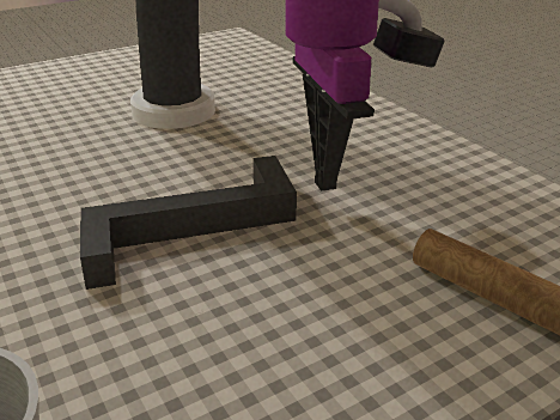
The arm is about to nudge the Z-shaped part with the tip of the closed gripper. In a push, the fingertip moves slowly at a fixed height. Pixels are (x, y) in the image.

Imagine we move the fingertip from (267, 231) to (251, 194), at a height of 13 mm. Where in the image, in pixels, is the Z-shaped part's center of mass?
(191, 214)

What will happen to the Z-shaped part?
It slides, and turns counterclockwise by about 20° (seen from above).
